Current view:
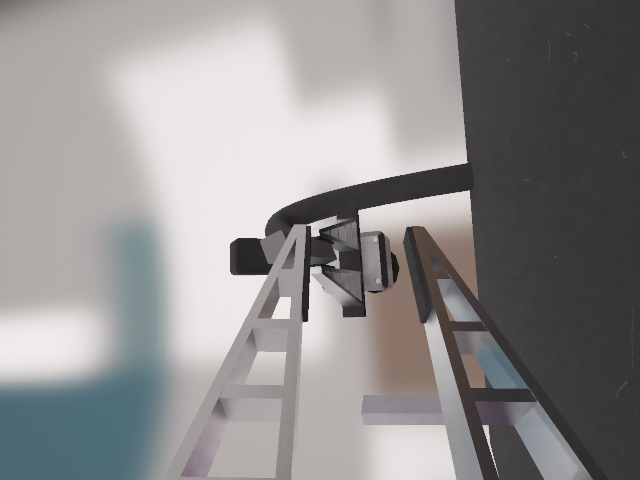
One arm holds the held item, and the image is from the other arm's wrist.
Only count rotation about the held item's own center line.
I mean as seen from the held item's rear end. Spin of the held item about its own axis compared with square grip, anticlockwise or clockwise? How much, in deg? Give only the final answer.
Clockwise, 19 degrees
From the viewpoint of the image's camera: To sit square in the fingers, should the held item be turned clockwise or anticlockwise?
Clockwise
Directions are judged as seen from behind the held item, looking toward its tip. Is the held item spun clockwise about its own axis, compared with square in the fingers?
Yes
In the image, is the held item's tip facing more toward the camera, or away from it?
Toward
